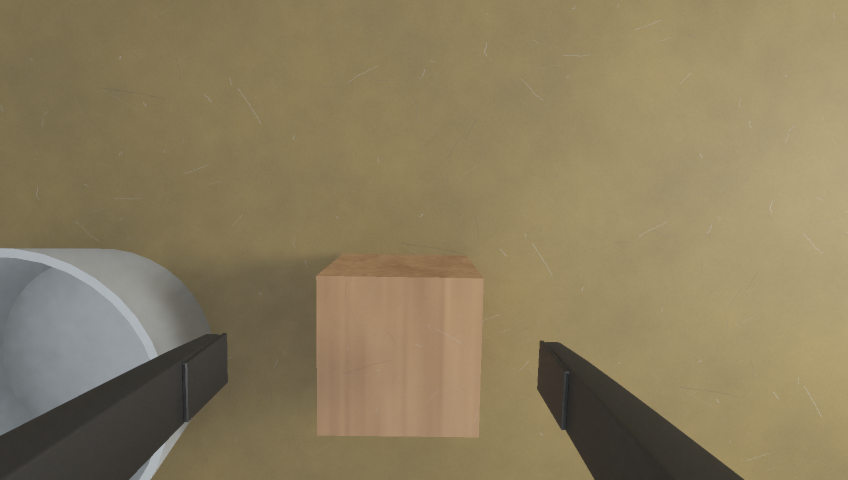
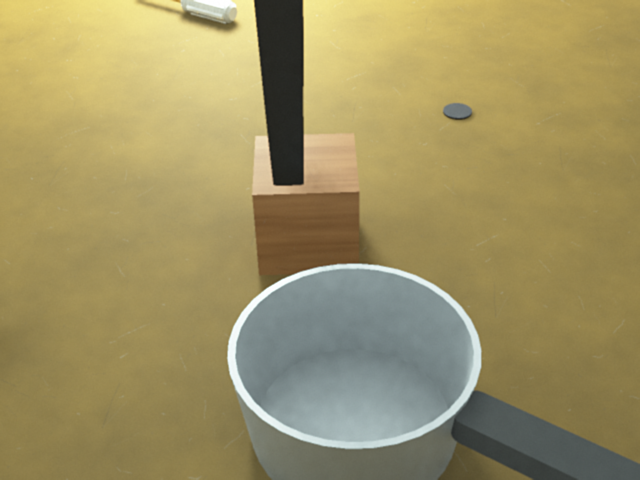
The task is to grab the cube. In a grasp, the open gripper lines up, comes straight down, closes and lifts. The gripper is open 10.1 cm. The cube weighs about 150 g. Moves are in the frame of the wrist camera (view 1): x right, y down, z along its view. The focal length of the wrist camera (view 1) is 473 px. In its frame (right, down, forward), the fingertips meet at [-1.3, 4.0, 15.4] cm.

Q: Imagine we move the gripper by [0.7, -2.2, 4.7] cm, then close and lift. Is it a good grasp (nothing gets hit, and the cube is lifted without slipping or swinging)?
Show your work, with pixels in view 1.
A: Open fingertips: [290, 278] and [528, 284]
Their height above the table: 4.0 cm
Way in: clear.
The fingers overlap it by 2.3 cm from their tips.
Width at the pads: 6.2 cm
Once gripped, the pads press on it head-on.
Weight: about 150 g
Center of mass: [402, 333], 2.8 cm horizontally from the middle of where it's gripped
The pads can hold that.
Answer: Yes.

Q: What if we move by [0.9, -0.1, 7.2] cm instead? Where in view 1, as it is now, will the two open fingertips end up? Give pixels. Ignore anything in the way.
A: [308, 319] and [520, 324]

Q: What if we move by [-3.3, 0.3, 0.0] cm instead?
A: [127, 365] and [438, 372]
